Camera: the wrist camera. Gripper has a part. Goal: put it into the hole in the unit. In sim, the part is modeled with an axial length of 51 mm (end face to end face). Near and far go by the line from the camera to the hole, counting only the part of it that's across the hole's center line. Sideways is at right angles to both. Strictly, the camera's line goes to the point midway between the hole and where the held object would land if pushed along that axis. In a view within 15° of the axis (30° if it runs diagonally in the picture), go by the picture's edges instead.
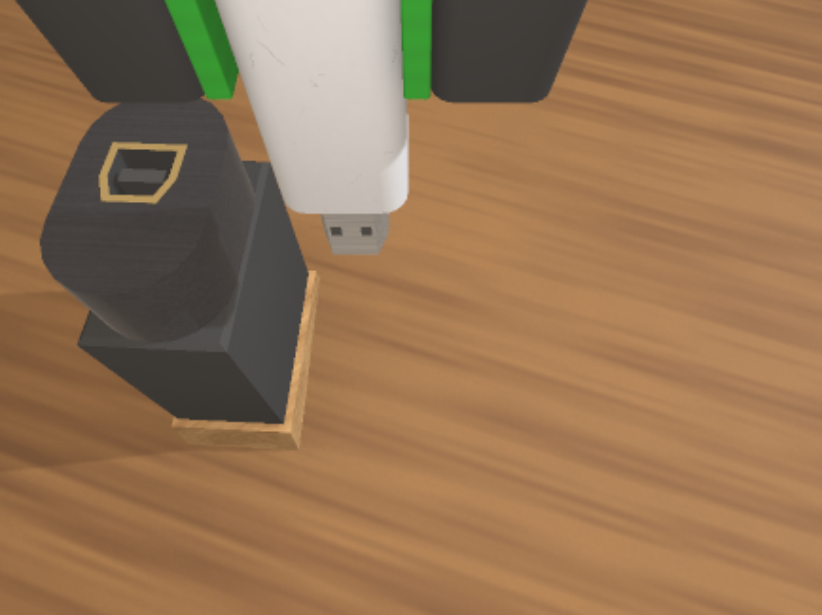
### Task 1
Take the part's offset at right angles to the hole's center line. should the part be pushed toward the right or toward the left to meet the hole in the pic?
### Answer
toward the left
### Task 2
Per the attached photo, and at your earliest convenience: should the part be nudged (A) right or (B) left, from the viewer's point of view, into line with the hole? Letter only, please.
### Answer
B
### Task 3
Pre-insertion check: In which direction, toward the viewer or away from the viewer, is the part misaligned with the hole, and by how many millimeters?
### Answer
Toward the viewer, 23.1 mm
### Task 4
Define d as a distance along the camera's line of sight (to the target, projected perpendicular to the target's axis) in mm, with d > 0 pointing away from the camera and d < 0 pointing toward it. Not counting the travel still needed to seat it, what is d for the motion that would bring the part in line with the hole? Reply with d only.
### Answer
23.1
